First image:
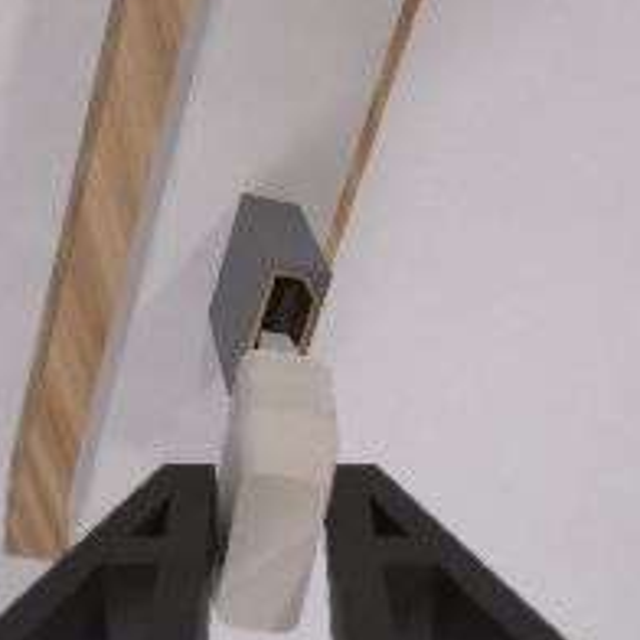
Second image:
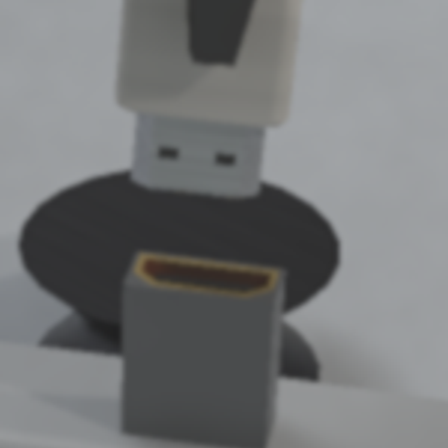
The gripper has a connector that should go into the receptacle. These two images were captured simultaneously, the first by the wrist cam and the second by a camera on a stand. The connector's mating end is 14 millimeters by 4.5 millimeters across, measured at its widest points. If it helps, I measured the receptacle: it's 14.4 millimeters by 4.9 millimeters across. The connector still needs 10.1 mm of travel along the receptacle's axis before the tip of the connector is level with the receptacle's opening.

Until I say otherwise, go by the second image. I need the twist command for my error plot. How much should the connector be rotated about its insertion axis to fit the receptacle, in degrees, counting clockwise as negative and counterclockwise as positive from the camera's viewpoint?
-5°
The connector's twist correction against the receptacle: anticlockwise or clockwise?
The twist correction is clockwise.
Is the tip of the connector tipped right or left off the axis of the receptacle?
left
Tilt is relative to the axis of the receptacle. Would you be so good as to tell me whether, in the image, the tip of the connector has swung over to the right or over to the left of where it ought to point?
It has swung 3° over to the left.
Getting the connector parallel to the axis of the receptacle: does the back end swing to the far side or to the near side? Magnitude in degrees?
near side, 10°
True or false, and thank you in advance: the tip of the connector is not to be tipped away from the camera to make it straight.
False
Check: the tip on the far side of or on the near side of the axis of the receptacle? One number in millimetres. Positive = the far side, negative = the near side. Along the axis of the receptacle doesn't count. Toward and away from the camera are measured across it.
2.4
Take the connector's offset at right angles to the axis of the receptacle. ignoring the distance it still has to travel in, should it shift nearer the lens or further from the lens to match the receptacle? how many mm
nearer the lens, 2.4 mm
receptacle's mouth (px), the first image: (279, 336)
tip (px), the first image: (270, 394)
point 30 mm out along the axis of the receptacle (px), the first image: (336, 499)
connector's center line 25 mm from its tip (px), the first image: (270, 533)
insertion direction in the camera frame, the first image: [-0.16, -0.45, 0.88]
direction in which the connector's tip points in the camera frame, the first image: [0.00, -0.39, 0.92]
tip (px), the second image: (194, 186)
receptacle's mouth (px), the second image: (204, 277)
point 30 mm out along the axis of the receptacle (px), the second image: (214, 30)
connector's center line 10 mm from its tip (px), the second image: (203, 99)
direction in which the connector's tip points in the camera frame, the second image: [-0.10, 0.89, 0.44]
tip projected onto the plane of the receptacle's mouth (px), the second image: (191, 265)
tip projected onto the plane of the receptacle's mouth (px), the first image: (256, 347)
